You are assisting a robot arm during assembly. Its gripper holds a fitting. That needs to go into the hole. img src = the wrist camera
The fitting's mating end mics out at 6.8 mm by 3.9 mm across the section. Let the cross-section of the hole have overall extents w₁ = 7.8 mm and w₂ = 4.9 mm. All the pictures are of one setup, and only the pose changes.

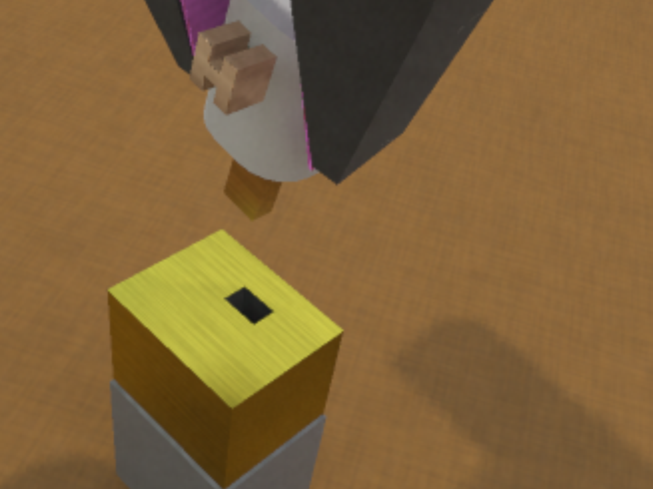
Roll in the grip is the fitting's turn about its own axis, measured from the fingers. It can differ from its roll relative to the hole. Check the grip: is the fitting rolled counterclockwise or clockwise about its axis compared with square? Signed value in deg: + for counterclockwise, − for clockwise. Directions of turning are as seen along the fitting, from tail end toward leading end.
0.2
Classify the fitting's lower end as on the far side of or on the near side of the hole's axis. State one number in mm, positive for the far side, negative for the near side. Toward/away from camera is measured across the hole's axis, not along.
-0.5
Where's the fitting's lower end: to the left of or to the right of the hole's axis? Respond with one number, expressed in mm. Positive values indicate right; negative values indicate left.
-2.0
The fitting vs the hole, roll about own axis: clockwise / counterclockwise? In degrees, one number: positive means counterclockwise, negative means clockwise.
0.0
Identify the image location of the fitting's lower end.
(247, 202)
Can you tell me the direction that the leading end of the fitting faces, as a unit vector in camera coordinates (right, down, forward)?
[-0.32, 0.59, 0.74]
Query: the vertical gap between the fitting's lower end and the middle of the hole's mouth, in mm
23.6 mm

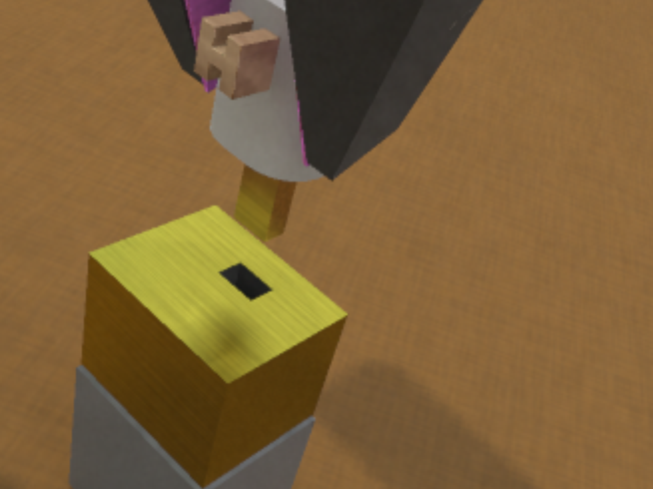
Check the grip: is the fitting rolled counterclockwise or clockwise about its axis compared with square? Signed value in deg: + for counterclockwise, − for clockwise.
0.0
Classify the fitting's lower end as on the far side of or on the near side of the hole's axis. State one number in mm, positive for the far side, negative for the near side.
0.0
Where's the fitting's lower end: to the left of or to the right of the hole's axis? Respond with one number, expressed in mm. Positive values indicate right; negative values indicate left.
0.0
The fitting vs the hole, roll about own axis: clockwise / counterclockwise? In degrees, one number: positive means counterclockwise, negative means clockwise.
0.0
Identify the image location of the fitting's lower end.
(258, 226)
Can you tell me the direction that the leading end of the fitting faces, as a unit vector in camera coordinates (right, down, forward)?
[-0.26, 0.74, 0.62]
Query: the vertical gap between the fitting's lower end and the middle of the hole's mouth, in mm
11.1 mm
